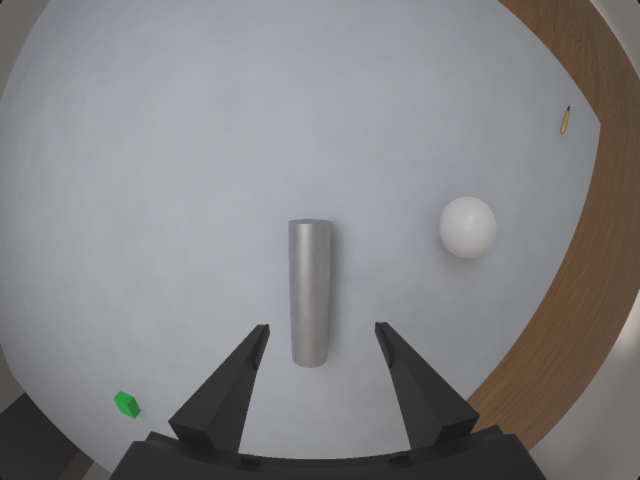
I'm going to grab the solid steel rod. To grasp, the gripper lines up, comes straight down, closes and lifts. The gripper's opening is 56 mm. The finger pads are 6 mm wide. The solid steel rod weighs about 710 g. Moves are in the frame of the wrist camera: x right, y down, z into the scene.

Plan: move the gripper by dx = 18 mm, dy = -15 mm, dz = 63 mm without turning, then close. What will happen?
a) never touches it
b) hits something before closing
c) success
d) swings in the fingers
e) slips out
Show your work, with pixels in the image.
Open fingertips: (307, 282) and (380, 280)
Their height above the table: 16 mm
Way in: a finger hits the solid steel rod at (306, 293).
Answer: b
